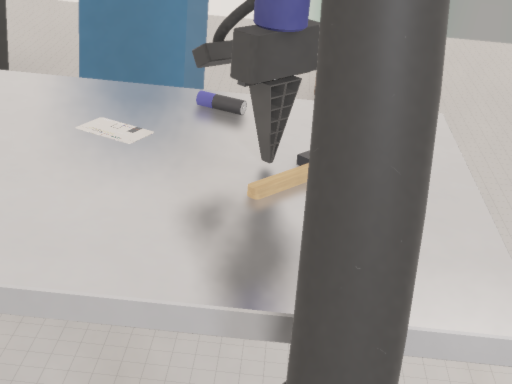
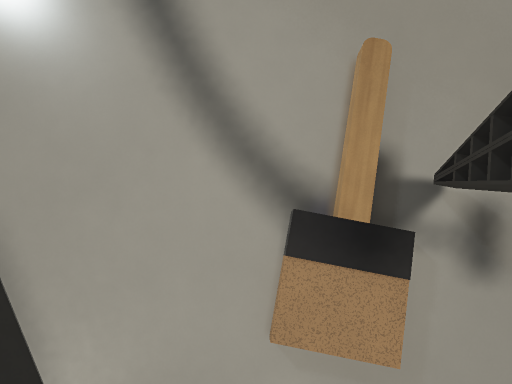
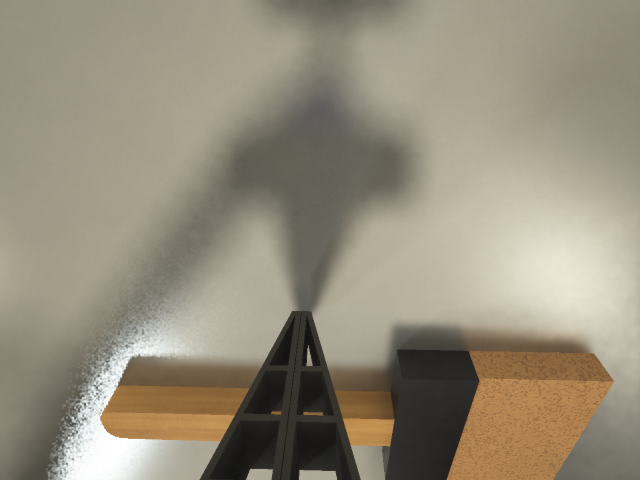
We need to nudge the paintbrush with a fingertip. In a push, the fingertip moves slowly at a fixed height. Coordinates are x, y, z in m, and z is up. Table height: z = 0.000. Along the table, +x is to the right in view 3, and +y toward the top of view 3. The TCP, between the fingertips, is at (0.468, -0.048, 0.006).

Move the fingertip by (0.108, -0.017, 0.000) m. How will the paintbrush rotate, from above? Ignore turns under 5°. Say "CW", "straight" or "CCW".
straight
